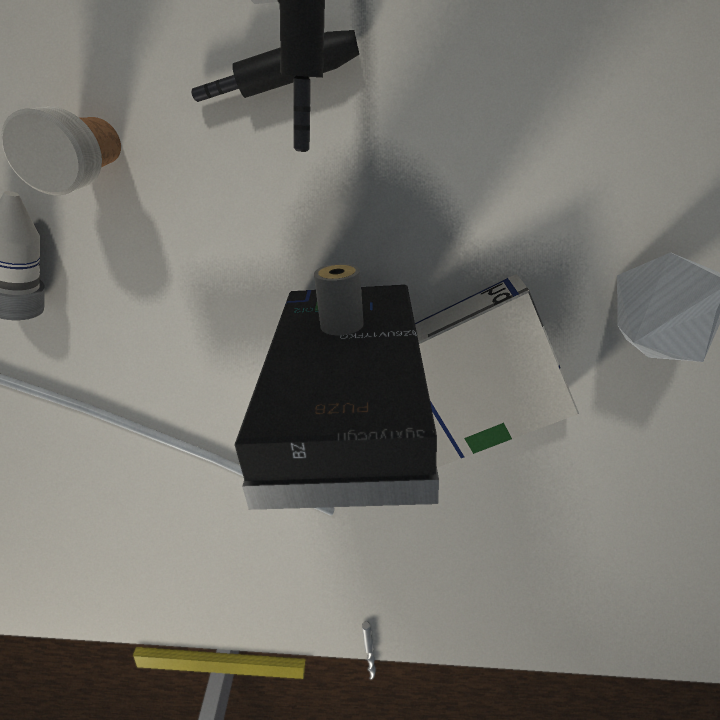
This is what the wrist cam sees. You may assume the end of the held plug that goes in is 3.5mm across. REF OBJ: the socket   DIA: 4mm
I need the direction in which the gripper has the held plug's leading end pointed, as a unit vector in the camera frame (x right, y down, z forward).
[-0.07, 0.85, 0.53]
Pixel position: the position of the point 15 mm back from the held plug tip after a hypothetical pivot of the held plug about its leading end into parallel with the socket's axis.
(291, 70)
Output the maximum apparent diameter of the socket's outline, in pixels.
16 px
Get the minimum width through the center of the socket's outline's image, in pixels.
6 px
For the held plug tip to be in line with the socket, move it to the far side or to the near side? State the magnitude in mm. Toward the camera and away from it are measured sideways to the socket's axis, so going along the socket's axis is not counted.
near side, 1.6 mm
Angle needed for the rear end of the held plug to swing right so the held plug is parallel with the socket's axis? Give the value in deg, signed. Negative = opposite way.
-7.9
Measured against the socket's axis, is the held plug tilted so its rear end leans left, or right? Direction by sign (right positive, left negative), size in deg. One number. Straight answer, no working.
7.9
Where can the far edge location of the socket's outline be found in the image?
(336, 268)
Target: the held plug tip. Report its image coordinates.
(301, 151)
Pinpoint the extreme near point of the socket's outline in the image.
(337, 274)
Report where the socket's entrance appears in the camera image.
(336, 271)
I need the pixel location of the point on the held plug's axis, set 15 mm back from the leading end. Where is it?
(302, 70)
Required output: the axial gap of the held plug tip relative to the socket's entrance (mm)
27.9 mm
